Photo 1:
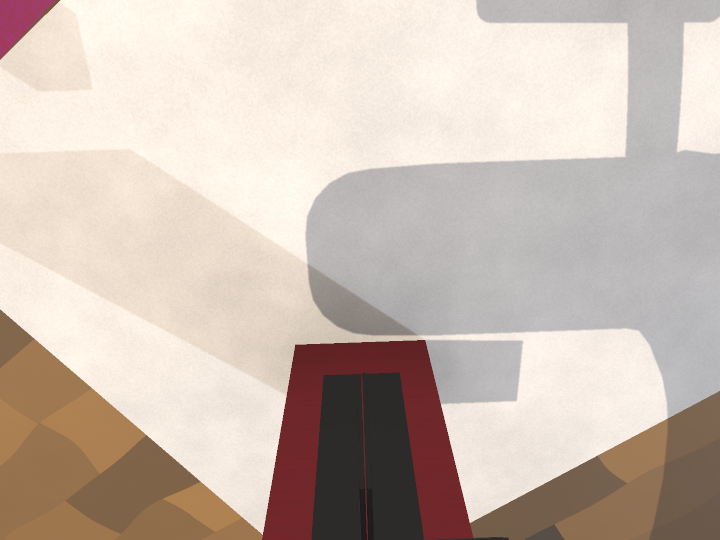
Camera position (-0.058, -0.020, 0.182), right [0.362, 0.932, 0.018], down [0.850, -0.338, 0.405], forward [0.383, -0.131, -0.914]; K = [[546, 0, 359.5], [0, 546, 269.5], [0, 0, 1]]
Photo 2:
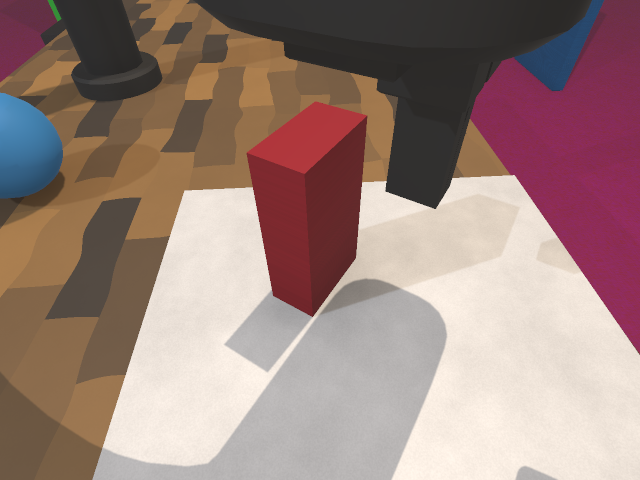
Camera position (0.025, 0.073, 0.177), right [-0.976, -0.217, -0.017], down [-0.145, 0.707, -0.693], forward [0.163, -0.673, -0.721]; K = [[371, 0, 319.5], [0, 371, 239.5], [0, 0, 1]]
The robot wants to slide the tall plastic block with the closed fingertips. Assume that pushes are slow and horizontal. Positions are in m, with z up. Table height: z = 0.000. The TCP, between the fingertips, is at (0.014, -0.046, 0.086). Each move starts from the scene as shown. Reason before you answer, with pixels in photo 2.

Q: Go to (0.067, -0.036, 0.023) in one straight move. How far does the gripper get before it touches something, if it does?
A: Path of the gripper's tip: (417, 189) to (291, 286)
Height above the table: 0.086 m to 0.023 m
After 0.043 m, a finger hits the tall plastic block at (303, 173).
Answer: About 0.043 m

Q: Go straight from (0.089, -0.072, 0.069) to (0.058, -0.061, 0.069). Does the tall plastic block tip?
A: Center of mass: (313, 217)
Path: (262, 166) to (317, 186)
The push is 0.069 m up, and the edge of the base is 0.014 m past the center of mass.
Tipping takes table friction over about 0.2, and most tables have more.
Answer: Yes.
